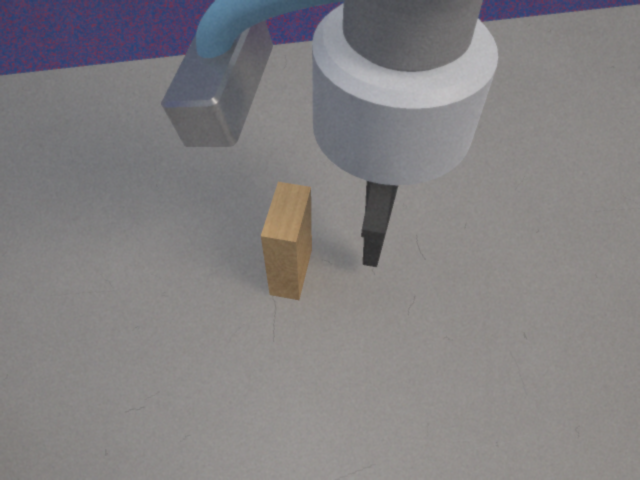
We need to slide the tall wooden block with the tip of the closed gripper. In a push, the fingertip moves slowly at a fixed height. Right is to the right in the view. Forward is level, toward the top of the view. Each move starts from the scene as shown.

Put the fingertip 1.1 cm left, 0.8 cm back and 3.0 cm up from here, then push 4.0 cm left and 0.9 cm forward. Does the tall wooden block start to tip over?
Yes.

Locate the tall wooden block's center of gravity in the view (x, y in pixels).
(289, 243)

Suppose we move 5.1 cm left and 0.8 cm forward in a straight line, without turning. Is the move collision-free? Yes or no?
No

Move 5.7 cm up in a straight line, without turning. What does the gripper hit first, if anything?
Nothing
